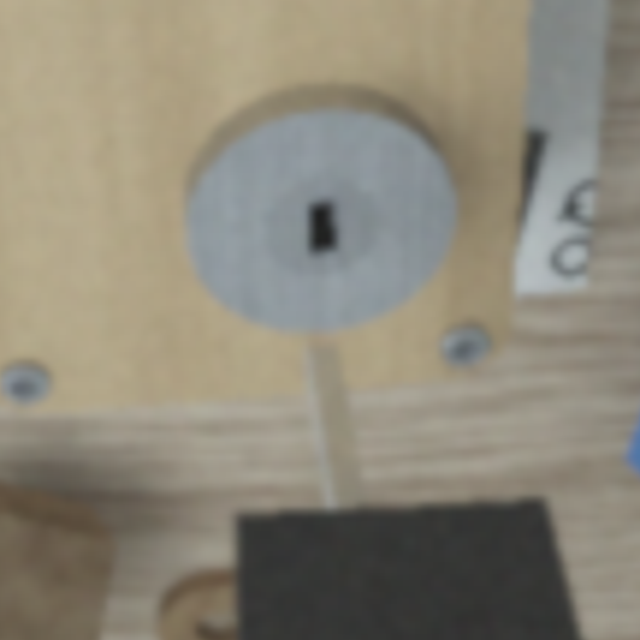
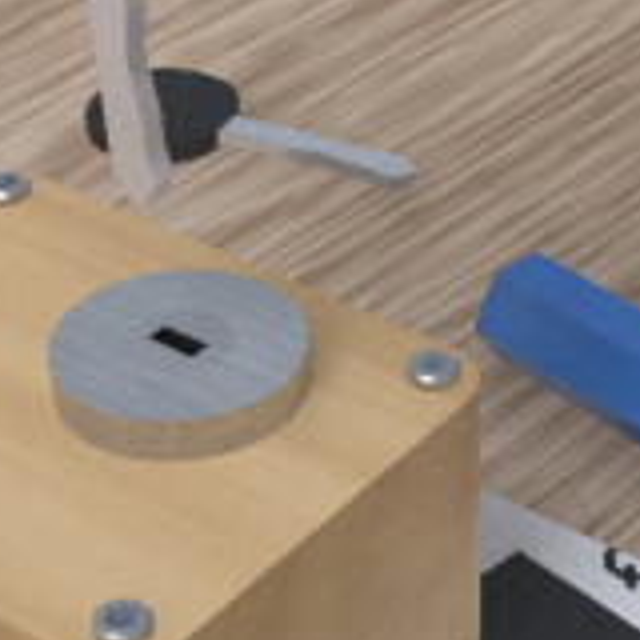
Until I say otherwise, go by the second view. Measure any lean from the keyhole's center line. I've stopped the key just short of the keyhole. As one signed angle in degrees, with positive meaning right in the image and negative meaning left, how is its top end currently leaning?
-2°

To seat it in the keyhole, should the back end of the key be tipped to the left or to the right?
right

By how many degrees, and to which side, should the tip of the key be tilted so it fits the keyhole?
2° to the left

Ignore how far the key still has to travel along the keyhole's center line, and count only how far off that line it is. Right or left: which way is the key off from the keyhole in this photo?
It's off to the left.

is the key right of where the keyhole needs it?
no

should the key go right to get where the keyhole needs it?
yes

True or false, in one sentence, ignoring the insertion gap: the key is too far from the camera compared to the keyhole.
False, it is not too far from the camera.

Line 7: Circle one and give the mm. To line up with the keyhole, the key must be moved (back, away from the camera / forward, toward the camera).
Back, away from the camera, 1.7 mm

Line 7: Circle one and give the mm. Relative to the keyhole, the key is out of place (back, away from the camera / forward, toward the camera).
Forward, toward the camera, 1.7 mm
